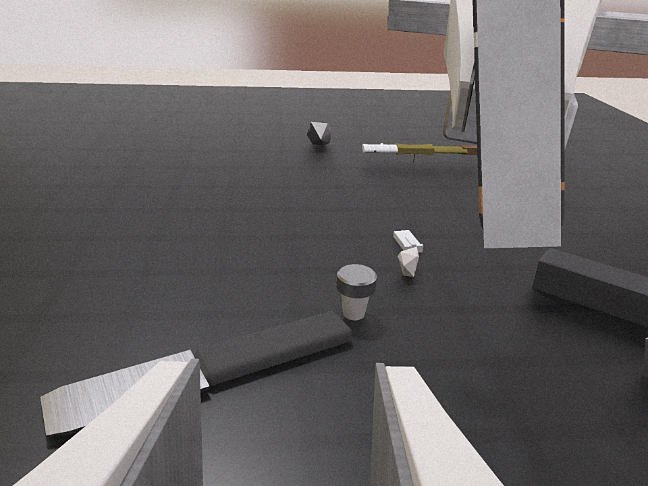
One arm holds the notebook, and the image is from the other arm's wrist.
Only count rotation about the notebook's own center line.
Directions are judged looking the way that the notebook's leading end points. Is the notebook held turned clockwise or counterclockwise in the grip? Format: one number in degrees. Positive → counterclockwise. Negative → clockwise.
-12
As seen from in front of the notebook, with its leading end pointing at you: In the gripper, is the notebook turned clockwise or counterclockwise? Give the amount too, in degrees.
Counterclockwise, 12°
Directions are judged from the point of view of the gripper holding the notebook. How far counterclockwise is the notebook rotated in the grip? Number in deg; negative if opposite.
-12
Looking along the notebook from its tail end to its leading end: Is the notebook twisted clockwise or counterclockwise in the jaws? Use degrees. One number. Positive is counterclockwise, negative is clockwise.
-12
